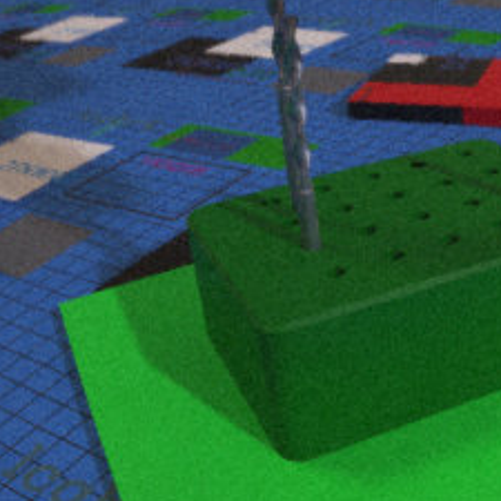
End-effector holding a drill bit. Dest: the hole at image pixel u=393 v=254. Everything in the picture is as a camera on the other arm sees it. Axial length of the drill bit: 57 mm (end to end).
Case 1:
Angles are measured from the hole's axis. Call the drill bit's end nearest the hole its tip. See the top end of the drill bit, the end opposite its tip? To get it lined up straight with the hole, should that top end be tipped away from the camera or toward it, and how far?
Away from the camera, 2.4 degrees.
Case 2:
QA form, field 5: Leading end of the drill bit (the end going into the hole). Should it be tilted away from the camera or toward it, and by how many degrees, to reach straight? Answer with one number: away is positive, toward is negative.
-2.4°
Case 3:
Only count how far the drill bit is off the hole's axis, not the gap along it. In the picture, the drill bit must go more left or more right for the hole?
More right
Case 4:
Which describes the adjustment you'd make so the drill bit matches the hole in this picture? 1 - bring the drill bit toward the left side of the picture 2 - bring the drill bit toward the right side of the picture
2
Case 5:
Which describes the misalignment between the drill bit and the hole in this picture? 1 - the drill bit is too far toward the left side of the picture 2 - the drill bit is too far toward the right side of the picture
1
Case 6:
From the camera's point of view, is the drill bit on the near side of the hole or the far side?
The far side.
